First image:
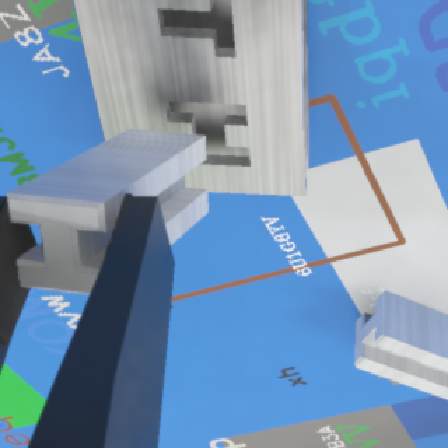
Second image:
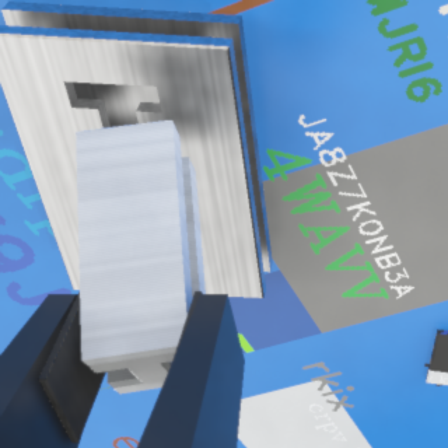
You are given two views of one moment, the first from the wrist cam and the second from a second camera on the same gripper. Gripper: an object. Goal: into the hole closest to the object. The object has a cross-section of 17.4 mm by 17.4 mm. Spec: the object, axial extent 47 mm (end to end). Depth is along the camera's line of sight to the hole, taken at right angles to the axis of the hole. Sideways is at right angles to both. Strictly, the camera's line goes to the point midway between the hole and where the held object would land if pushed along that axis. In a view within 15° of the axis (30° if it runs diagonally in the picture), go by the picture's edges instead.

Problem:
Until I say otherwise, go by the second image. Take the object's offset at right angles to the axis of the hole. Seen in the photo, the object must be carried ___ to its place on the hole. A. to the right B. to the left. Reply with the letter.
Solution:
B
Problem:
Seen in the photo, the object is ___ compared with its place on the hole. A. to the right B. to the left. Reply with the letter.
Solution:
A
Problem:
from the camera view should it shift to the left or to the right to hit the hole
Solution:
to the left
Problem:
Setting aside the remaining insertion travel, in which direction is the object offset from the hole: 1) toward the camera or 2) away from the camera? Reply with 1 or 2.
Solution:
1
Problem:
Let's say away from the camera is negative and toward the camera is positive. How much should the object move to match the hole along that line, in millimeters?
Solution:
-4.9 mm
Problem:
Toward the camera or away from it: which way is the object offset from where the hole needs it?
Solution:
Toward
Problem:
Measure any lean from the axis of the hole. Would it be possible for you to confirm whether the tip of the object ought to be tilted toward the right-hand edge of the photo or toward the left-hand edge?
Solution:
It ought to be tilted toward the right-hand edge.
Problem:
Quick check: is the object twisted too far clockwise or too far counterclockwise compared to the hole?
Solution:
counterclockwise
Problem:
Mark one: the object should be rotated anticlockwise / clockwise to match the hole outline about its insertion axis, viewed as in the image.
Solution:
clockwise
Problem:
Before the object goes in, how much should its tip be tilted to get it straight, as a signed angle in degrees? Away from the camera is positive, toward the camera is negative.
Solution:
+14°
